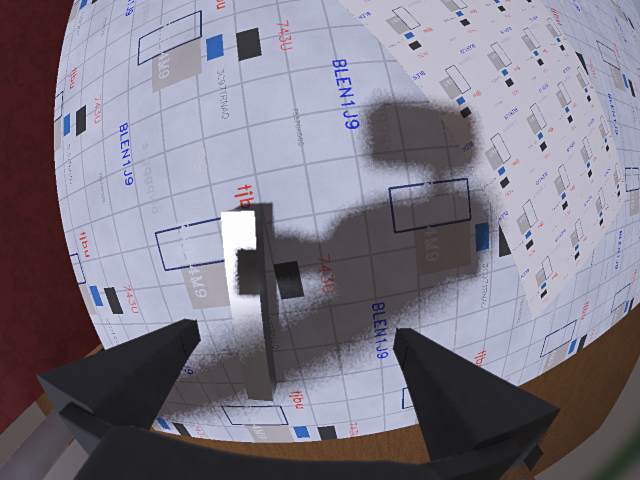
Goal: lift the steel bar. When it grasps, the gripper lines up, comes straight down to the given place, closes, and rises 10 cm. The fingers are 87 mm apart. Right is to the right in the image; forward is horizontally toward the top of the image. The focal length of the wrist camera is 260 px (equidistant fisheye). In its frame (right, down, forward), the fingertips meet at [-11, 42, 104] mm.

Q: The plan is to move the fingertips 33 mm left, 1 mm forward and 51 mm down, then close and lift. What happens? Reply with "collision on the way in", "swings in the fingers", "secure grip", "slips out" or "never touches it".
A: secure grip

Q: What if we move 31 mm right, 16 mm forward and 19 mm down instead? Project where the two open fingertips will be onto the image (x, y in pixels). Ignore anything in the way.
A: [269, 286] and [444, 286]

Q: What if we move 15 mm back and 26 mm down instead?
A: [221, 329] and [379, 335]

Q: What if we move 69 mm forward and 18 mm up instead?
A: [154, 169] and [426, 169]

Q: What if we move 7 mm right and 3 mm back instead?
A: [212, 336] and [407, 342]

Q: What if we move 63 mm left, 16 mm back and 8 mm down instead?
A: [120, 332] and [257, 356]

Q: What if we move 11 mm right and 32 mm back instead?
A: [231, 384] and [405, 388]

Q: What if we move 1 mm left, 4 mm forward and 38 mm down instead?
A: [222, 289] and [375, 294]

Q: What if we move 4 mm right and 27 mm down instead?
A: [225, 305] and [388, 310]
